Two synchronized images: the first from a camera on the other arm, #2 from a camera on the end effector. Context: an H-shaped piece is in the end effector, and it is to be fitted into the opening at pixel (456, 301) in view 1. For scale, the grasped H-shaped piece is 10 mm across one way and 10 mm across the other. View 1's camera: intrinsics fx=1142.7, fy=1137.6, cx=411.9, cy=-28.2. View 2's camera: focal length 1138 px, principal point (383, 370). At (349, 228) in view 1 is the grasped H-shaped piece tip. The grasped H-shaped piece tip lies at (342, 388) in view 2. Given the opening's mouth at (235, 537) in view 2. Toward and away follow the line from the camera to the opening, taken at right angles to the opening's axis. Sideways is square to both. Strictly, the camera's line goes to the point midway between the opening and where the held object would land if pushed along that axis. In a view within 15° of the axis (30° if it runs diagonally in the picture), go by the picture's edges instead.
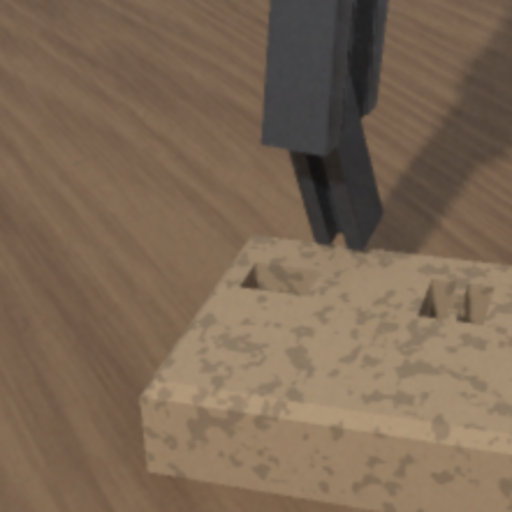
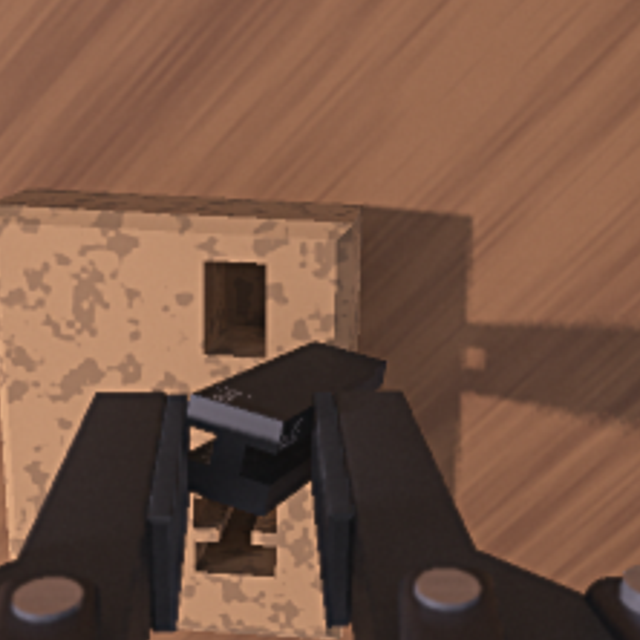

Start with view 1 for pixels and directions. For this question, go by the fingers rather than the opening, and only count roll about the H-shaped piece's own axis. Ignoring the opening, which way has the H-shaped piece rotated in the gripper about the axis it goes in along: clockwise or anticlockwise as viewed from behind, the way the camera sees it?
clockwise
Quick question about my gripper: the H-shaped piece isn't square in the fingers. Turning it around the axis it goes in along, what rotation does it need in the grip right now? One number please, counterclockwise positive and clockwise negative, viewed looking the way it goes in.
11.7°
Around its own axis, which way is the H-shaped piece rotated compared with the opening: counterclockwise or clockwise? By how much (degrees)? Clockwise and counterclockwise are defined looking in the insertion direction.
9.4° clockwise
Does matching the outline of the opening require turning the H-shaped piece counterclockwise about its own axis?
yes
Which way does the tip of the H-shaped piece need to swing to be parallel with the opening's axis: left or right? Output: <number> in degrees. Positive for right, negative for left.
-9.2
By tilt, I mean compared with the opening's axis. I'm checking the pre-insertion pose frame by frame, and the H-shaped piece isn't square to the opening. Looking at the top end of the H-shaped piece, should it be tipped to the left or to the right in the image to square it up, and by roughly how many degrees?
To the right, about 9.2°
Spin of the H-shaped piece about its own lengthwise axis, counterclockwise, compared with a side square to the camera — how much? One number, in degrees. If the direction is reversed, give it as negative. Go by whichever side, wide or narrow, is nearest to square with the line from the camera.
-34.5
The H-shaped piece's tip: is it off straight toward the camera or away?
Away, by 11.8°.
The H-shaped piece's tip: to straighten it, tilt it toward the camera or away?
Toward, by 11.8°.
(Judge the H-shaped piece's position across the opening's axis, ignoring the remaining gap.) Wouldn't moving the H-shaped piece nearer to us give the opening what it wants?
Yes
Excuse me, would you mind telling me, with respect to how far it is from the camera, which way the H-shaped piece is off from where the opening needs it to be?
Too far from the camera
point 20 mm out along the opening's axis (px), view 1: (456, 199)
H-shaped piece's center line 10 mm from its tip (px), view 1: (339, 188)
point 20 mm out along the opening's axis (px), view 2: (203, 610)
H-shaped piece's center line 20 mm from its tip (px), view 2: (284, 422)
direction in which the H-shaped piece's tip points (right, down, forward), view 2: [0.29, -0.18, 0.94]
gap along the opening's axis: 2.9 mm
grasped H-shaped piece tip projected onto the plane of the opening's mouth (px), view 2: (344, 381)
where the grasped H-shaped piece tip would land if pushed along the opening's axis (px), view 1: (350, 242)
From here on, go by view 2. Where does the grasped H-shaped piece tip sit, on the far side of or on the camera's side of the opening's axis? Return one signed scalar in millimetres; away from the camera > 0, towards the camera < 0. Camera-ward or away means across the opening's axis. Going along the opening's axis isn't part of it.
-26.7
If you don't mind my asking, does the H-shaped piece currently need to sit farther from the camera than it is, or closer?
farther
